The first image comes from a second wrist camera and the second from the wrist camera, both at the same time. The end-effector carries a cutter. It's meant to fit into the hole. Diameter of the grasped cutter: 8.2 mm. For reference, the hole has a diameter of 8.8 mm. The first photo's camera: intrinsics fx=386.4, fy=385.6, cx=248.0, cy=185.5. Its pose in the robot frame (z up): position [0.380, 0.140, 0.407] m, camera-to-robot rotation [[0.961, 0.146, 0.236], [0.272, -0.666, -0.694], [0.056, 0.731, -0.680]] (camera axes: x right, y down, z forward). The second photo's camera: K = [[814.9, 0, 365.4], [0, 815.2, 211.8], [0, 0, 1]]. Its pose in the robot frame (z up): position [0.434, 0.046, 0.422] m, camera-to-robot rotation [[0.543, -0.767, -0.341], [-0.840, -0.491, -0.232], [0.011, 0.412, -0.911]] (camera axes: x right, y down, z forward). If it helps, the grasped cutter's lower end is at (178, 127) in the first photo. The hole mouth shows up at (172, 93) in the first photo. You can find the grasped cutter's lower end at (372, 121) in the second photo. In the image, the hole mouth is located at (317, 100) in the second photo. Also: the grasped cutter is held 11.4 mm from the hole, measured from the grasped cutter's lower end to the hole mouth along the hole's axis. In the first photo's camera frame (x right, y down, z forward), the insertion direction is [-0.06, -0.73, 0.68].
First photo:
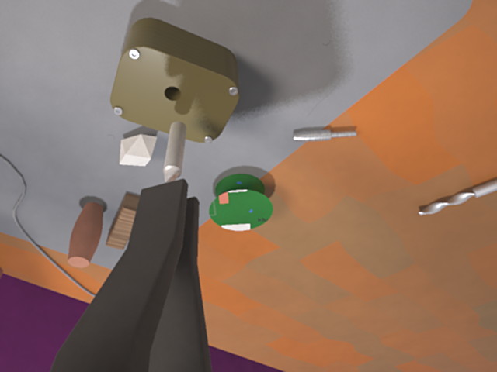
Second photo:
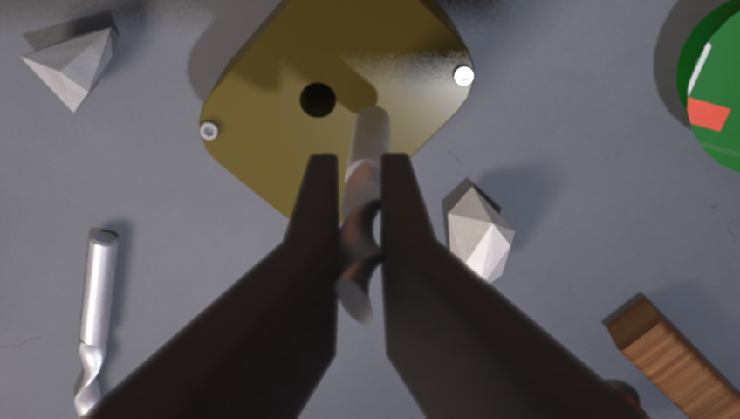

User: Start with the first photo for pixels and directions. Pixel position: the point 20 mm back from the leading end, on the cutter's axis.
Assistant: (175, 151)

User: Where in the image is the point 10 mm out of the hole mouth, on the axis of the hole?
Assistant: (171, 105)

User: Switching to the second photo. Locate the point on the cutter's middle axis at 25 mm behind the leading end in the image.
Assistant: (368, 160)

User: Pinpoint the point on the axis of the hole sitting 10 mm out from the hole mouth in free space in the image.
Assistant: (316, 113)

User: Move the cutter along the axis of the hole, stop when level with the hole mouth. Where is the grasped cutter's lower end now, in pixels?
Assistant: (371, 106)

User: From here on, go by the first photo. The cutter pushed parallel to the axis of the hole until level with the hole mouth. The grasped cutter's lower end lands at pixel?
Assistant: (180, 113)

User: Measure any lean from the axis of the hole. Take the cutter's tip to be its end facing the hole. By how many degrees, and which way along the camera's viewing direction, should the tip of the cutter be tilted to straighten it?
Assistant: 3° toward the camera

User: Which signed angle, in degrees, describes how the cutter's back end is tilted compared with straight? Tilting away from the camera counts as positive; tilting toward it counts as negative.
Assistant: -3°

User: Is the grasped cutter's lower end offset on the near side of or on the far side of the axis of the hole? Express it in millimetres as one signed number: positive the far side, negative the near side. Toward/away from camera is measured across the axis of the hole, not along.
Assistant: 11.8

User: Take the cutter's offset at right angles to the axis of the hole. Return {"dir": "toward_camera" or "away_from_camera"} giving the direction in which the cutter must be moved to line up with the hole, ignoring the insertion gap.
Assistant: {"dir": "toward_camera"}

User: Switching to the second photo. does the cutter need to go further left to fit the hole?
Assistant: yes
